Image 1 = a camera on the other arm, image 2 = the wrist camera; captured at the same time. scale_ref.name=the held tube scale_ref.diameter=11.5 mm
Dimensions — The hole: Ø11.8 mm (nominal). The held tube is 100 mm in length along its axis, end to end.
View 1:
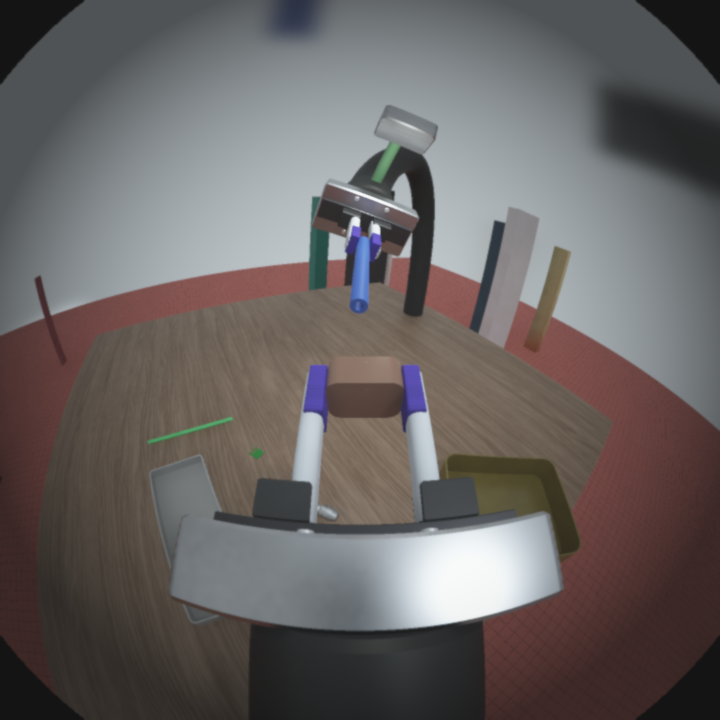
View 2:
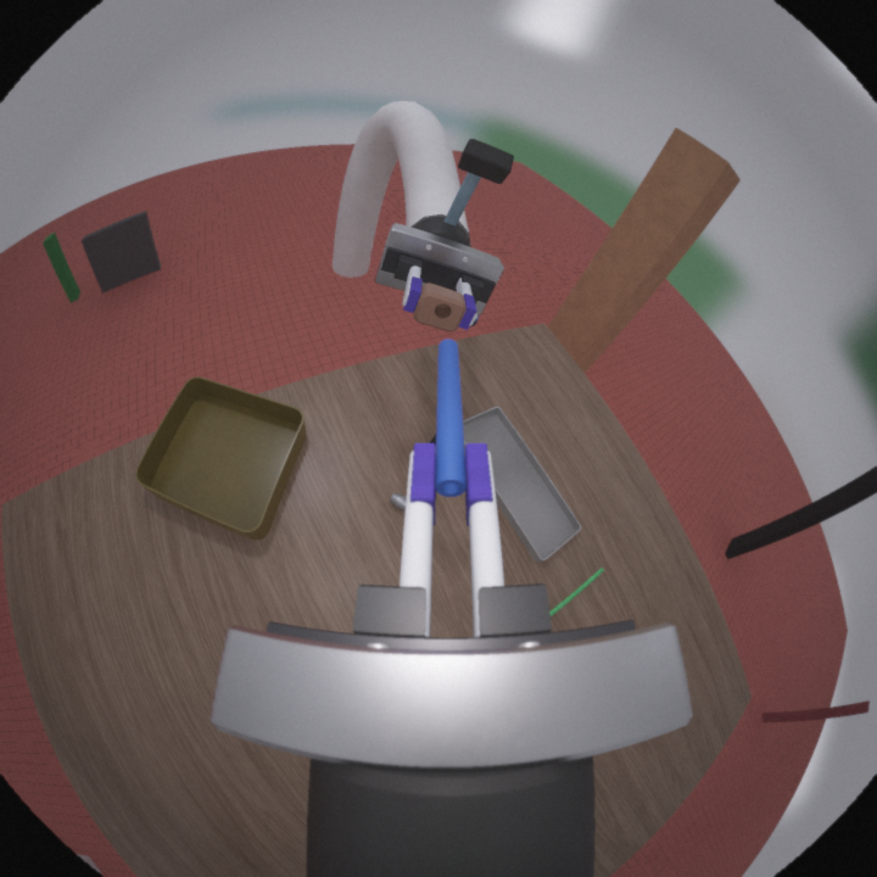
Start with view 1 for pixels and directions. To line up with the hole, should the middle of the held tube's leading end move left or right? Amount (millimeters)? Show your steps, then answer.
Leading end at (358, 306), hole at (361, 368)
Gap along the axis ≈ 50.5 mm
Pushed straight in, it lands at (358, 365)
Its miss has a component of 3.1 px left
Scale that way ≈ 2.08 px/mm
Offset = 3.1 / 2.08 = 1.5 mm
Answer: 1.5 mm right

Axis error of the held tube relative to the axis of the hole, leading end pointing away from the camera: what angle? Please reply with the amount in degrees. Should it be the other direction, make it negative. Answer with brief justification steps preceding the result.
Leading end at (358, 306)
50 mm back along its center line: (361, 267)
If it were straight, that would be at (359, 269)
The difference has a component of 2.0 px closer to the camera
At about 1.16 px/mm, that's 2.0 / 1.16 = 1.7 mm
Its rear end leans asin(1.7 / 50) = 2° that way, so its leading end points farther from the camera
Answer: 2

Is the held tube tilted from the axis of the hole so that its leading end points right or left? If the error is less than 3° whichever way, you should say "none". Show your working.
Leading end at (358, 306)
50 mm back along its center line: (361, 267)
If it were straight, that would be at (359, 269)
The difference has a component of 2.4 px right
At about 1.32 px/mm, that's 2.4 / 1.32 = 1.8 mm
Its rear end leans asin(1.8 / 50) = 2° that way, so its leading end points left
Answer: none

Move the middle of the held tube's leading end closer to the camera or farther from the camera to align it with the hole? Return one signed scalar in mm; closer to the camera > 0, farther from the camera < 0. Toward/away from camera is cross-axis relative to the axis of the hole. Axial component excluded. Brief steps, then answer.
View 1: leading end at (358, 306), hole at (361, 368)
View 2: leading end at (448, 347), hole at (442, 311)
Let g be the gap along the axis, d the offset away from view 1's camera, and s the offset to the right in view 1
s ≈ -1.5 mm
In view 1 it looks 38.1 mm out along the axis: 0.73 g - 0.68 d - 0.01 s = 38.1
In view 2 it looks 21.5 mm out along the axis: 0.45 g + 0.82 d - 0.35 s = 21.5
Solving: g = 50.3 mm, d = -2.0 mm
Answer: -2.0
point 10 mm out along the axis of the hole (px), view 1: (361, 354)
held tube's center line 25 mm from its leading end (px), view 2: (448, 371)
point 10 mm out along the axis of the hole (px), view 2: (443, 317)
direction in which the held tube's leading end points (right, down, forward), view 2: [0.01, -0.71, 0.70]
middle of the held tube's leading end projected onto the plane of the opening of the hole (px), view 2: (445, 309)

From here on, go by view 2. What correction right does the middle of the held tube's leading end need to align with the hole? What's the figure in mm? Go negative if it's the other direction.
-2.1
